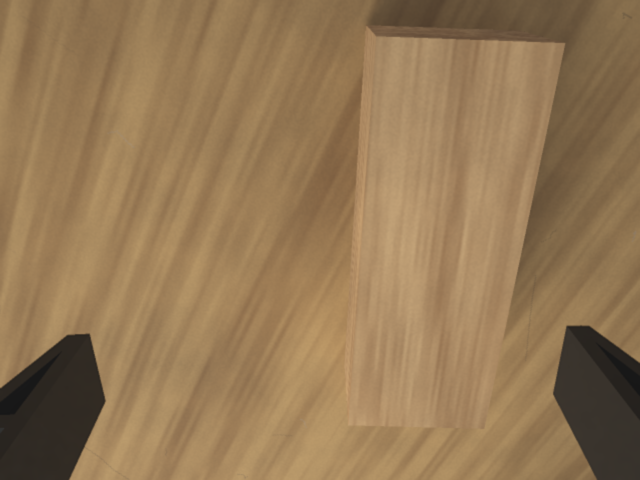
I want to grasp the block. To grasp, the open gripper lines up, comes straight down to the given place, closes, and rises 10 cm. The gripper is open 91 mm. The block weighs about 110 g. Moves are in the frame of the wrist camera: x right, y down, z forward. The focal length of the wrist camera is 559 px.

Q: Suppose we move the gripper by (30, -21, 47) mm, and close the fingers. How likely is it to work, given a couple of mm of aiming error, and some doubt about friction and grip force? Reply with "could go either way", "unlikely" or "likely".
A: could go either way

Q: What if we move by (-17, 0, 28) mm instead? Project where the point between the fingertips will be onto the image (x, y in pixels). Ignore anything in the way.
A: (258, 339)

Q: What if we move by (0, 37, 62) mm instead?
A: (325, 440)

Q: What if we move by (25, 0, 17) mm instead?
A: (438, 348)

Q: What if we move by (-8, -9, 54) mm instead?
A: (296, 294)

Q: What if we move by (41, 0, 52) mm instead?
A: (465, 324)

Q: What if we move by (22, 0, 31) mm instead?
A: (414, 337)
